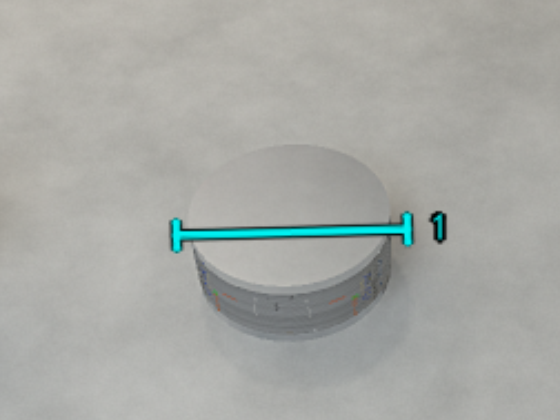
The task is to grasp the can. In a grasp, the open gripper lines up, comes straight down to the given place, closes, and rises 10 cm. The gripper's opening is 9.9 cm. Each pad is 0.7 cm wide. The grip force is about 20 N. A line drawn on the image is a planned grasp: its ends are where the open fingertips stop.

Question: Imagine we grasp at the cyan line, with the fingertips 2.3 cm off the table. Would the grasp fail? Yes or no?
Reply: No
